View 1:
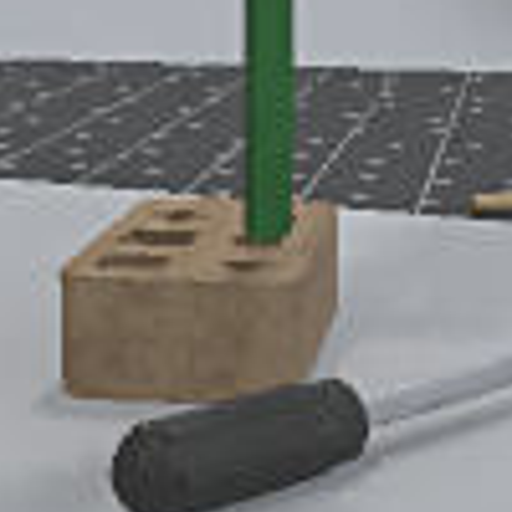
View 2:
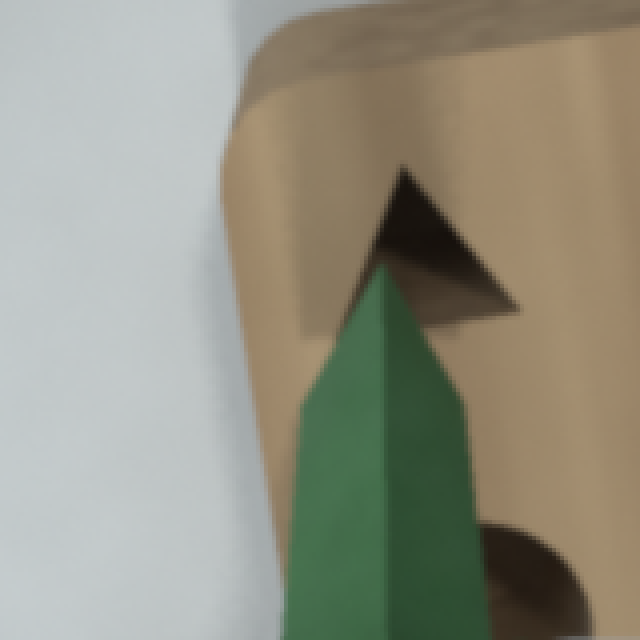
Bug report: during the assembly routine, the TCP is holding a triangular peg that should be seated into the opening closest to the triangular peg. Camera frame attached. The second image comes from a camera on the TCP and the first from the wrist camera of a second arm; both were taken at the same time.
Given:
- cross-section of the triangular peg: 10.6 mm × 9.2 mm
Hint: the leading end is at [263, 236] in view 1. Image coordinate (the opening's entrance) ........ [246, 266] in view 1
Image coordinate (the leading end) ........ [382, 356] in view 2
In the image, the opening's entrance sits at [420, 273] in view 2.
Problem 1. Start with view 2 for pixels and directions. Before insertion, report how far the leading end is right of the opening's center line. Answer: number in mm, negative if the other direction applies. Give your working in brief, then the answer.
Leading end at [382, 356], opening at [420, 273]
Gap along the axis ≈ 5.6 mm
Pushed straight in, it lands at [382, 330]
Its miss has a component of 39.3 px left
Scale that way ≈ 15.02 px/mm
Offset = 39.3 / 15.02 = 2.6 mm
Answer: -2.6
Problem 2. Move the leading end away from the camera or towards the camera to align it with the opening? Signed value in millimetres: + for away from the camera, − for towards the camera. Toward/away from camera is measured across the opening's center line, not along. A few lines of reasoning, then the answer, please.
View 2: leading end at [382, 356], opening at [420, 273]
View 1: leading end at [263, 236], opening at [246, 266]
Let g be the gap along the axis, d the offset away from view 2's camera, and s the offset to the right in view 2
s ≈ -2.6 mm
In view 2 it looks 5.0 mm out along the axis: 0.27 g + 0.96 d + 0.03 s = 5.0
In view 1 it looks 6.1 mm out along the axis: 0.97 g + 0.22 d + 0.06 s = 6.1
Solving: g = 5.6 mm, d = 3.7 mm
Answer: -3.7
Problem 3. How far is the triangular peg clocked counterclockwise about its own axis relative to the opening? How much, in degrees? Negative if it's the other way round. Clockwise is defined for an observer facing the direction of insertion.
-9
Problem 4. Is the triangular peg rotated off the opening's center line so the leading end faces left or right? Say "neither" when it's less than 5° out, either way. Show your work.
Leading end at [382, 356]
30 mm back along its center line: [385, 540]
If it were straight, that would be at [384, 539]
The difference has a component of 0.8 px right
At about 19.19 px/mm, that's 0.8 / 19.19 = 0.0 mm
Its tail end leans asin(0.0 / 30) = 0° that way
Answer: neither
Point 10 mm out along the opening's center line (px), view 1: [246, 218]
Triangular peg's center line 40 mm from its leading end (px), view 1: [264, 40]
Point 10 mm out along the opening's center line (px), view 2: [422, 318]
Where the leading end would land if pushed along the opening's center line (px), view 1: [263, 263]
